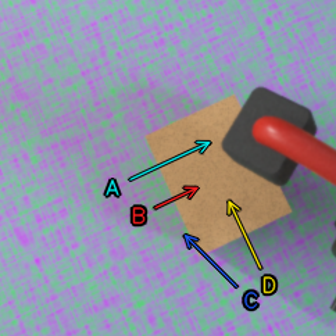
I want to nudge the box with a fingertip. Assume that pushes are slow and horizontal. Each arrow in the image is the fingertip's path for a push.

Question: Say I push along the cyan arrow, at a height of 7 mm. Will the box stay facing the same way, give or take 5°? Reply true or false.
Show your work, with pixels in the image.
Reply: The push goes from (130, 179) to (209, 142).
In the image, it goes mostly right.
The center of mass is at (216, 175).
The push's line passes above the center of mass.
Pushing right, above the center of mass, turns it clockwise.
Answer: false
